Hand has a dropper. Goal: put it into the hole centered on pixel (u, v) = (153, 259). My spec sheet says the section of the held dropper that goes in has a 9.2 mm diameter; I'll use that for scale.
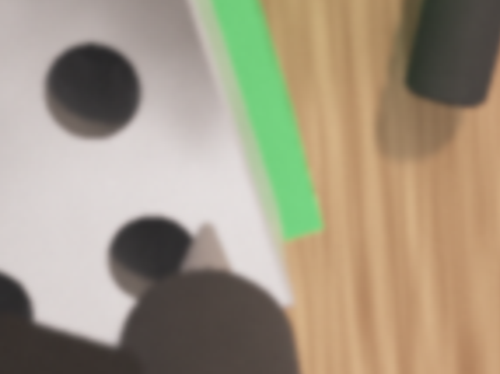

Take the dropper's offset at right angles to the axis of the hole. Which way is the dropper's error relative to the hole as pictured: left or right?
Right
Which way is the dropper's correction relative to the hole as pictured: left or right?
Left
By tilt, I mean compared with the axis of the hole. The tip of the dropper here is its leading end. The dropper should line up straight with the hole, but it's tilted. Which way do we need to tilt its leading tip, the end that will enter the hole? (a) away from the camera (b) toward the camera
b
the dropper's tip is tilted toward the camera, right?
no
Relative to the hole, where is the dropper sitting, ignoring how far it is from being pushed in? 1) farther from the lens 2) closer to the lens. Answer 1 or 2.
2
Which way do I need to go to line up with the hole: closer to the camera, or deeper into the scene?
Deeper into the scene.
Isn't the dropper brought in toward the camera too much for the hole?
Yes
